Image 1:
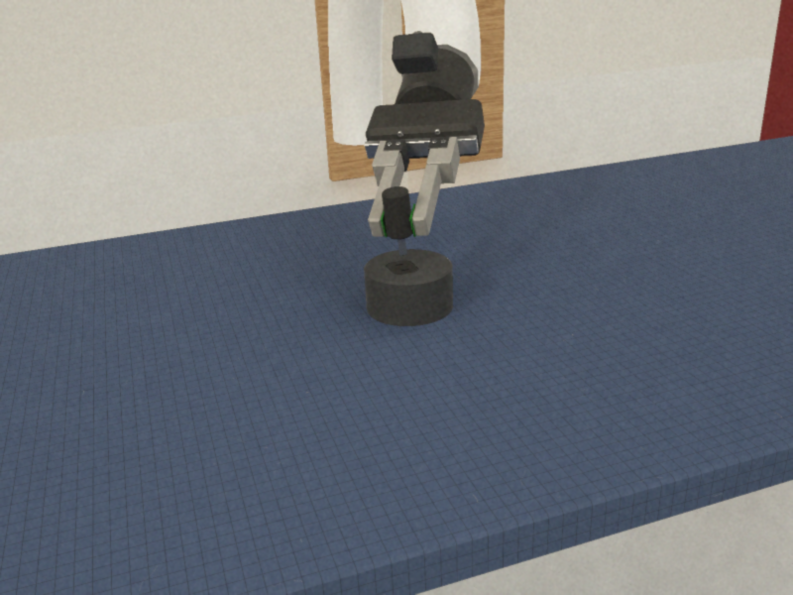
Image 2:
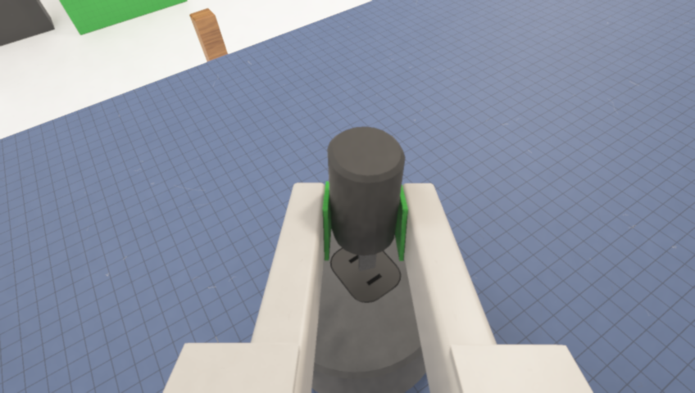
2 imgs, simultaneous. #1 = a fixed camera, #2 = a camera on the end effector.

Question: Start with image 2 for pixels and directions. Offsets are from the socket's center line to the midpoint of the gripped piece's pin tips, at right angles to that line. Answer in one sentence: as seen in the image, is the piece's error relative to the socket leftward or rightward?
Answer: Its error is leftward.
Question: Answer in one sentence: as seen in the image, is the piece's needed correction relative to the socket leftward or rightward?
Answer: Its needed correction is rightward.
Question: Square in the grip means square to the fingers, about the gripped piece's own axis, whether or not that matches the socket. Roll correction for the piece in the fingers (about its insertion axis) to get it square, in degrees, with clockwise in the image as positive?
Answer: 17°
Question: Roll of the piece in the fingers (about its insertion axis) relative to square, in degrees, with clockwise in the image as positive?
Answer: -17°
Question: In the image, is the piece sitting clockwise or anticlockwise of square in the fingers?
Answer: anticlockwise
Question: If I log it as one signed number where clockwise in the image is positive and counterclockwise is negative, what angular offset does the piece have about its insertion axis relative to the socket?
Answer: 18°
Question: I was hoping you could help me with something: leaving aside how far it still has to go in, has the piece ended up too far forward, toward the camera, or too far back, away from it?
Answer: forward
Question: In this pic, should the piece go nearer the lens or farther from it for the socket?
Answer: Farther
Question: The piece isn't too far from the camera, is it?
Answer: No, it isn't.
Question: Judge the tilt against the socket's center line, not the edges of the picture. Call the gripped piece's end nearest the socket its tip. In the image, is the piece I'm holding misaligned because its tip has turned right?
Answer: No
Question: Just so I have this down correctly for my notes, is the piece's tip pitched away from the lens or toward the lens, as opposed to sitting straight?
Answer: Toward
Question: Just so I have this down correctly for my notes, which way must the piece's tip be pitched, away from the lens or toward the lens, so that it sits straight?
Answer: Away
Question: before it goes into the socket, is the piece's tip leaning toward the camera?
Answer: yes
